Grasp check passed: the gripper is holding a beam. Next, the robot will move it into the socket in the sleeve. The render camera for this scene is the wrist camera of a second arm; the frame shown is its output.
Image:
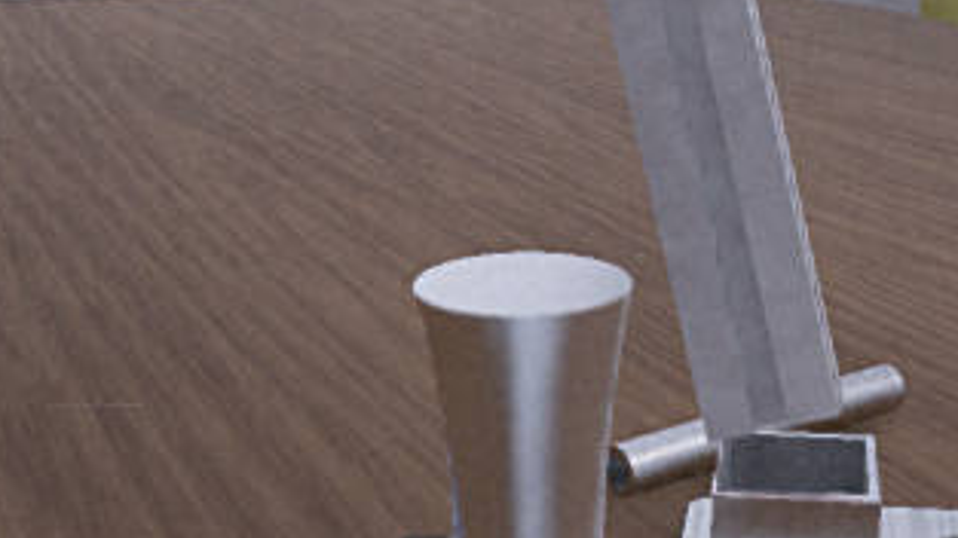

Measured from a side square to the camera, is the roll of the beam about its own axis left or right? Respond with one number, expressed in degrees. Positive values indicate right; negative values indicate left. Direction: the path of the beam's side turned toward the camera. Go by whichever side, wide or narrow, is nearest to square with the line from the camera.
-6
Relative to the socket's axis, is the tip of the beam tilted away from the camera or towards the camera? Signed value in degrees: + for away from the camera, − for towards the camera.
-14
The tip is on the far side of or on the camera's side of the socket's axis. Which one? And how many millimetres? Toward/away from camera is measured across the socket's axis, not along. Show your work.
Tip at (778, 418), socket at (797, 462)
Gap along the axis ≈ 5.0 mm
Pushed straight in, it lands at (777, 448)
Its miss has a component of 13.1 px away from the camera
Scale that way ≈ 2.59 px/mm
Offset = 13.1 / 2.59 = 5.1 mm
Answer: Far side, 5.1 mm
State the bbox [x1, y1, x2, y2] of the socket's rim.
[723, 432, 869, 495]
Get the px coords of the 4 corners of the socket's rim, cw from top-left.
(732, 432), (866, 439), (869, 495), (723, 488)
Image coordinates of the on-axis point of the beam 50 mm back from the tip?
(705, 99)
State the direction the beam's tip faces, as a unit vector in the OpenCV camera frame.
[0.22, 0.97, 0.08]
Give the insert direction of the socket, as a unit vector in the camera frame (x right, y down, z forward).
[-0.02, 0.94, 0.34]
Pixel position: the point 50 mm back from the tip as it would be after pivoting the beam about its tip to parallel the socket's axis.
(790, 95)
